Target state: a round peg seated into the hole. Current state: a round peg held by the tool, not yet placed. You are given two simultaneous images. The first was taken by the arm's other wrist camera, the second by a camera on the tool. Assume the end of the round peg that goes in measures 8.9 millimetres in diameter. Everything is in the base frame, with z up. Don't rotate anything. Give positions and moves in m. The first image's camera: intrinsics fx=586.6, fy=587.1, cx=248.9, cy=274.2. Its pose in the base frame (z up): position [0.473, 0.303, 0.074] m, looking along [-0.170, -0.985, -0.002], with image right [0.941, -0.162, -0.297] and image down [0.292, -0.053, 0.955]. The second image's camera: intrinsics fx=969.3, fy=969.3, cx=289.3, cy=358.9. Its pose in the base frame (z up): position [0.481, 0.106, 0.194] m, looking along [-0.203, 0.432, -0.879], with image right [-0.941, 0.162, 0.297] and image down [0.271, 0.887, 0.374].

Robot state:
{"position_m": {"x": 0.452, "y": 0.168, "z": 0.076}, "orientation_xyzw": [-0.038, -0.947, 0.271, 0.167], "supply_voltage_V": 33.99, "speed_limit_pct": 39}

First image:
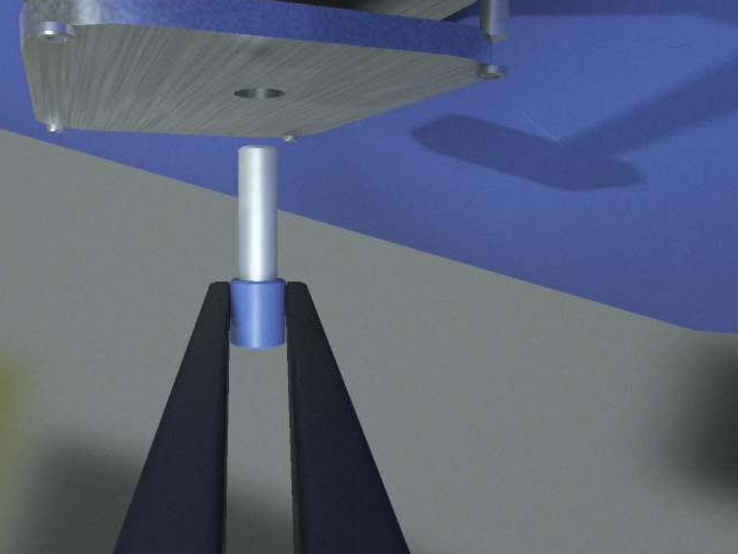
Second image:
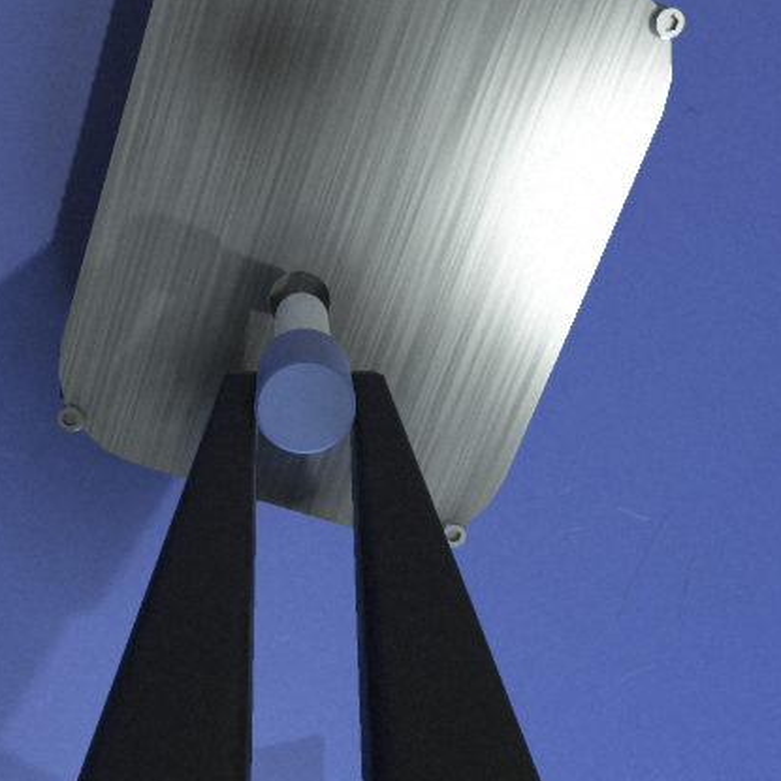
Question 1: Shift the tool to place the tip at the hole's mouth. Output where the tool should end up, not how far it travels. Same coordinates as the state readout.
{"x": 0.449, "y": 0.170, "z": 0.065}
